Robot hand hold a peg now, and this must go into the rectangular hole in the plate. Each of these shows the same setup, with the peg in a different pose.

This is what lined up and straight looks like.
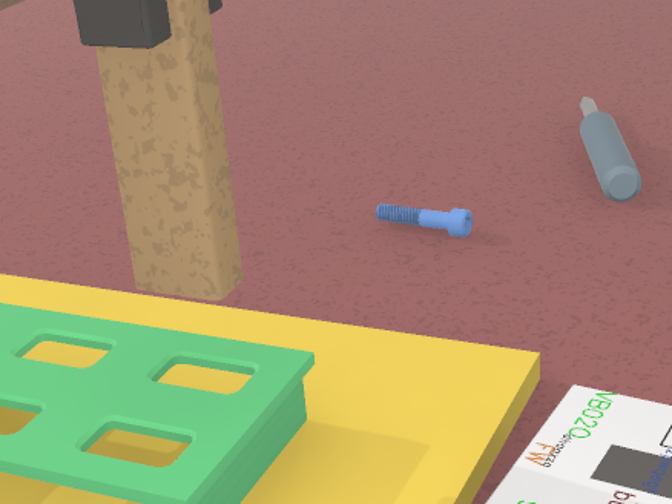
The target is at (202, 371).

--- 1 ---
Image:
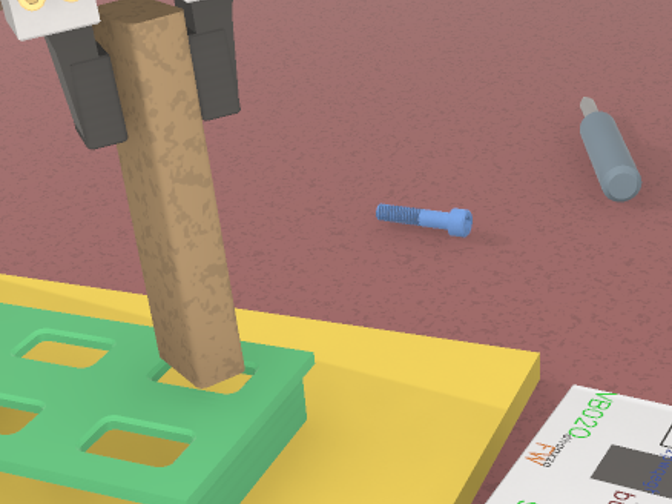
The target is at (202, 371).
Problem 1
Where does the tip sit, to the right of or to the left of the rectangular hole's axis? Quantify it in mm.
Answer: 0.0 mm
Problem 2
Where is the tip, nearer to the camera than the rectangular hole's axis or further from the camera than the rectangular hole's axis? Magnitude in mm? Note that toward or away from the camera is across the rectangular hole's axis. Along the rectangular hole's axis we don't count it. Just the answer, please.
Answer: nearer, 0.1 mm
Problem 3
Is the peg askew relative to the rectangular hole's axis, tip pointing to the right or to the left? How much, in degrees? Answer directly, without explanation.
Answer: right, 2 deg
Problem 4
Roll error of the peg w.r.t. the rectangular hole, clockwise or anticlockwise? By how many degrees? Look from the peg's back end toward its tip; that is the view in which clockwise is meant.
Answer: clockwise, 33 deg

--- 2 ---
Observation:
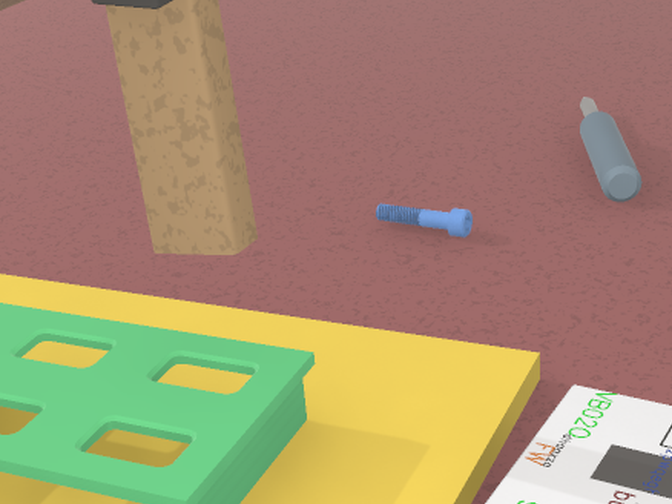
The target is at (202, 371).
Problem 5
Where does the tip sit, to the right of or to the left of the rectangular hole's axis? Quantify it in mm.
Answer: right, 5.1 mm
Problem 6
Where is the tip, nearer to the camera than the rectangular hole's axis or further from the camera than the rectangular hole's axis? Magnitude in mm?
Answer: further, 10.3 mm
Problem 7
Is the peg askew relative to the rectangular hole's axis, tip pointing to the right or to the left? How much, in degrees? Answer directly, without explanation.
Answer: right, 2 deg
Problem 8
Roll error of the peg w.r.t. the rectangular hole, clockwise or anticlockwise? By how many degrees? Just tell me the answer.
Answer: 0 deg

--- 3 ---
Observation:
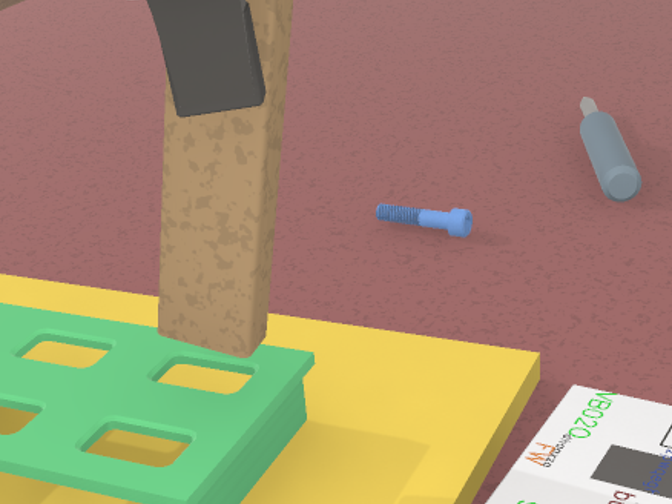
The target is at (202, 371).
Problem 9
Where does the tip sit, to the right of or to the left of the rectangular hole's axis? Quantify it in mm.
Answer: right, 3.5 mm
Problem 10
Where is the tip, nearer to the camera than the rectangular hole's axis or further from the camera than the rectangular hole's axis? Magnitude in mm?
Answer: nearer, 7.2 mm
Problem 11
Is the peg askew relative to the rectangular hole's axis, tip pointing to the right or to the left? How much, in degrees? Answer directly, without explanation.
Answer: left, 10 deg
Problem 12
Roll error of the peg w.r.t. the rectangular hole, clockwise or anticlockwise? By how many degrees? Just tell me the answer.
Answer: anticlockwise, 5 deg

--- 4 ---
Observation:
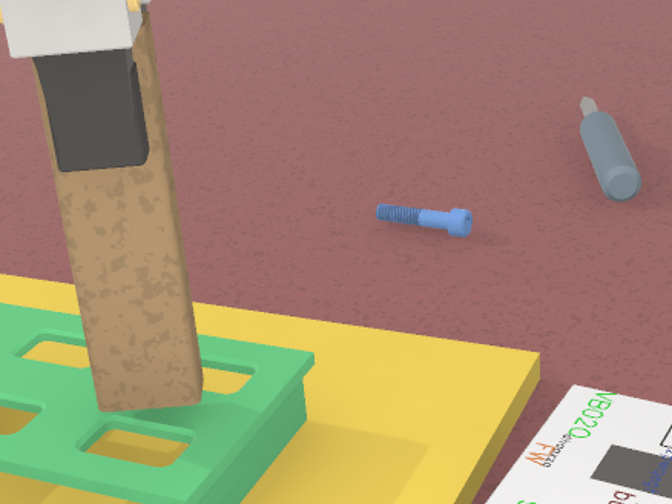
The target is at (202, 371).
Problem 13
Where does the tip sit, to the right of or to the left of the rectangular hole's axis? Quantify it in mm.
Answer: left, 12.8 mm
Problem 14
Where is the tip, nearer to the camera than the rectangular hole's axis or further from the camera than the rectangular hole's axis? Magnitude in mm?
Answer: nearer, 14.7 mm
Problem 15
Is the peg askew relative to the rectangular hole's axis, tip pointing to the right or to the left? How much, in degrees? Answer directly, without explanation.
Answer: 0 deg
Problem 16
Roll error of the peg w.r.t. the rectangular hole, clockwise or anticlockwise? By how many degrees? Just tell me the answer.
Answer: anticlockwise, 25 deg

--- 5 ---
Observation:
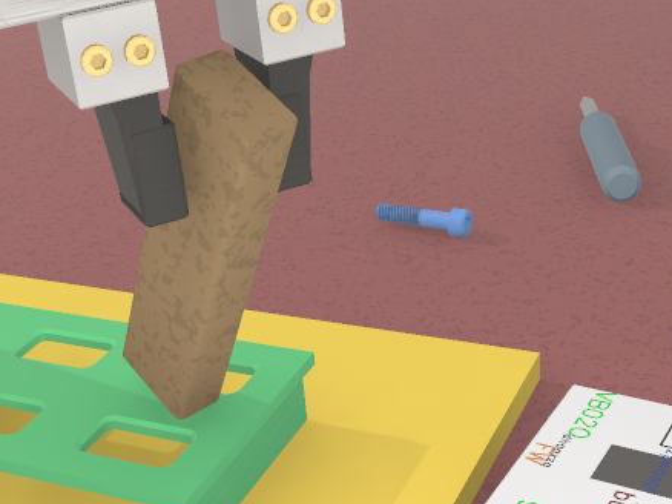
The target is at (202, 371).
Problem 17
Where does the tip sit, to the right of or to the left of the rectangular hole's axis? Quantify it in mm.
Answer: left, 7.8 mm
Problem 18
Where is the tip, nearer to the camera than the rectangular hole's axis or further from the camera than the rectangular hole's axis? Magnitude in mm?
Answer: nearer, 9.1 mm
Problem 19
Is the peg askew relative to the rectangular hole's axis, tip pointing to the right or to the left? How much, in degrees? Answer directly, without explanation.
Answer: left, 14 deg
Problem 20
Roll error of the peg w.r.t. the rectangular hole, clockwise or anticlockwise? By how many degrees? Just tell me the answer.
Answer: clockwise, 23 deg

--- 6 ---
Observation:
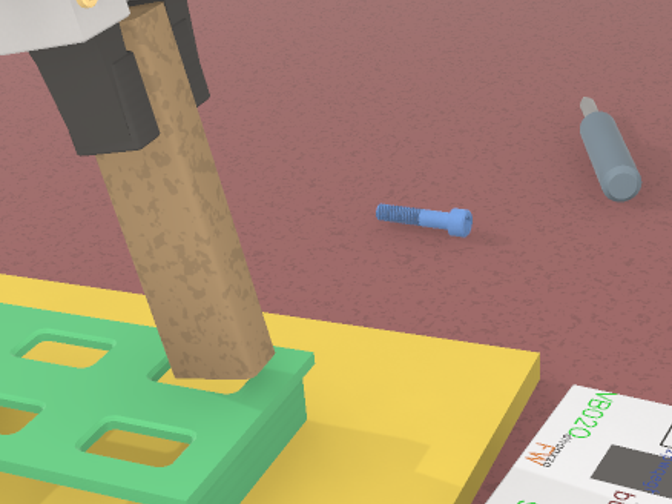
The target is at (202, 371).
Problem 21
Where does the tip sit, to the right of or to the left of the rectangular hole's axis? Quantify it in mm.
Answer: right, 5.5 mm
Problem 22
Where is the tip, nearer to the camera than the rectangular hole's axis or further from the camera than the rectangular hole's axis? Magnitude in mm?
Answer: nearer, 3.2 mm
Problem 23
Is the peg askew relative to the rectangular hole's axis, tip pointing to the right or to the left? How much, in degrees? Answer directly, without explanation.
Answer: right, 10 deg
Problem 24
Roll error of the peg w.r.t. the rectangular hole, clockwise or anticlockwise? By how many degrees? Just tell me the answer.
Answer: clockwise, 1 deg

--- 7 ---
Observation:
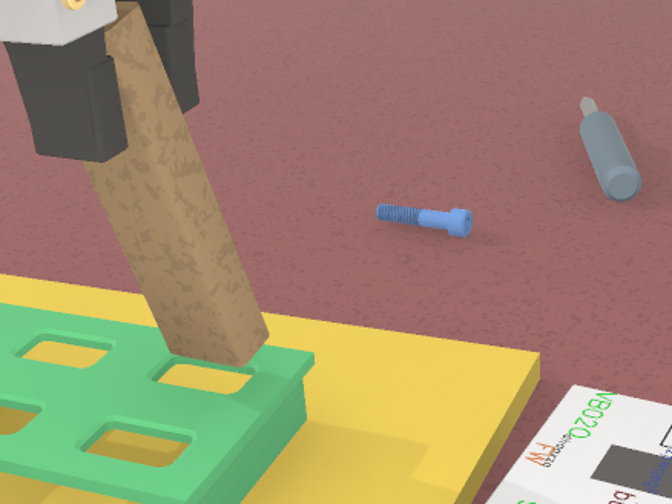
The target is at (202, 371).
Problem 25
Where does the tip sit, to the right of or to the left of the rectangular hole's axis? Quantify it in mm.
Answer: right, 4.9 mm
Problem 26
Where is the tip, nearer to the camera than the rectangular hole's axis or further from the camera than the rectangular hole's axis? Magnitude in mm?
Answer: nearer, 3.9 mm
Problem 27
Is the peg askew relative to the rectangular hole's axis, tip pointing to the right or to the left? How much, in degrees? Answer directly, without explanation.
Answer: right, 12 deg
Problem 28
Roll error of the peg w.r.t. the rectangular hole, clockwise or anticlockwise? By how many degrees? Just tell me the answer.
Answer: clockwise, 8 deg
